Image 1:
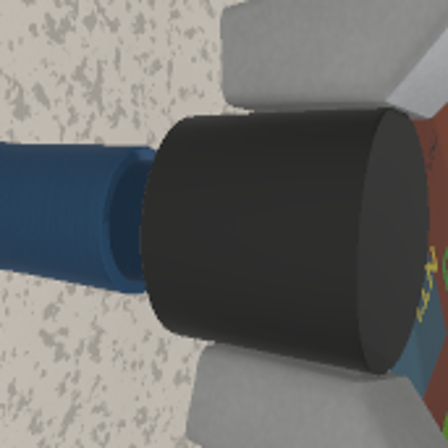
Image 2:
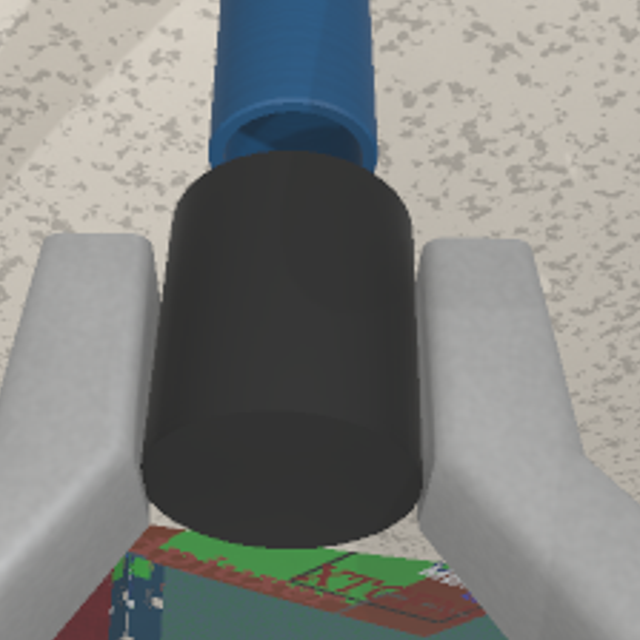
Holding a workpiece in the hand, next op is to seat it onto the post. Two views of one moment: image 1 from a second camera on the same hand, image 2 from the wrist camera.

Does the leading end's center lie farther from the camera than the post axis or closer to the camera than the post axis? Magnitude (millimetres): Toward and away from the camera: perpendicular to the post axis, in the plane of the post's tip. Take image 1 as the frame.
closer, 1 mm

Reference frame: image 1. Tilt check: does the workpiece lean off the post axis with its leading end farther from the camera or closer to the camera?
closer

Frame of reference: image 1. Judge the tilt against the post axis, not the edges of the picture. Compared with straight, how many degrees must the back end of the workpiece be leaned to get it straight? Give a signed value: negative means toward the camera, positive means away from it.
-3°

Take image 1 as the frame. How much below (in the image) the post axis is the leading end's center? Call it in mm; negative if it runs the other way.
0

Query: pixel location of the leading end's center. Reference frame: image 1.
(192, 226)

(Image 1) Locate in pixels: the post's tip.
(143, 220)

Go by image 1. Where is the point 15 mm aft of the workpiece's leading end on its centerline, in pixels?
(312, 235)

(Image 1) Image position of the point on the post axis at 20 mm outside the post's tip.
(289, 237)

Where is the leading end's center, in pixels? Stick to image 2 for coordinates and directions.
(292, 234)

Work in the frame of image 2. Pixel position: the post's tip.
(293, 159)

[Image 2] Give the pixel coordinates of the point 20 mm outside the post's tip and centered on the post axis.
(291, 350)

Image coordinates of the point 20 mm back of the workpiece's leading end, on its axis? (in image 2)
(282, 435)

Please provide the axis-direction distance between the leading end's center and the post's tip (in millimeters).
8 mm

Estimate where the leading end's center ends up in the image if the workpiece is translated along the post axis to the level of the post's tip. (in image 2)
(292, 165)

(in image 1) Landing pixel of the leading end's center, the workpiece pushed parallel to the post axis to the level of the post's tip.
(138, 220)
